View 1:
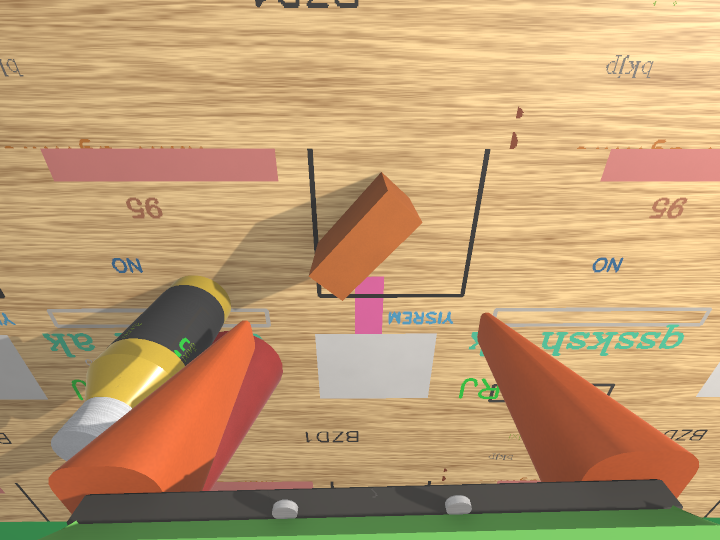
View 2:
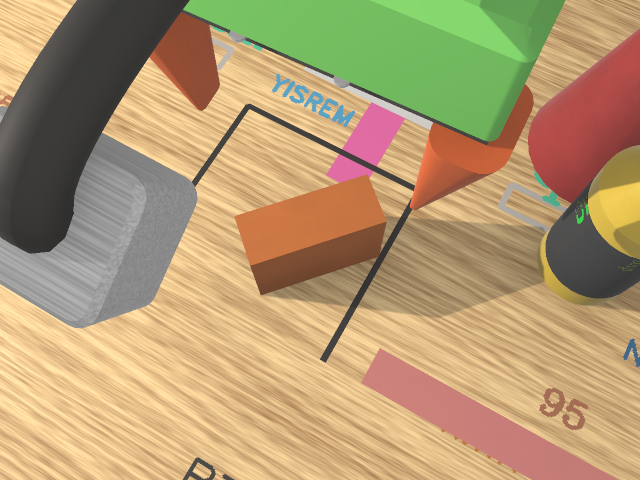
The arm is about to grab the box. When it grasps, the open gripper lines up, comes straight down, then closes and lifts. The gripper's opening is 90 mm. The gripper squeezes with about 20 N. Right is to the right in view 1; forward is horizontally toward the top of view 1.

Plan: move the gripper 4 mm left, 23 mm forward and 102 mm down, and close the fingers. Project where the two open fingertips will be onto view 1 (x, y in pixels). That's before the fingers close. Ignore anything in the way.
(287, 204) and (426, 199)

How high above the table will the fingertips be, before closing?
18 mm

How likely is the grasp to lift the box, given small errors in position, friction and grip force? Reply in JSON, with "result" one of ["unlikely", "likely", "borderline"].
{"result": "likely"}
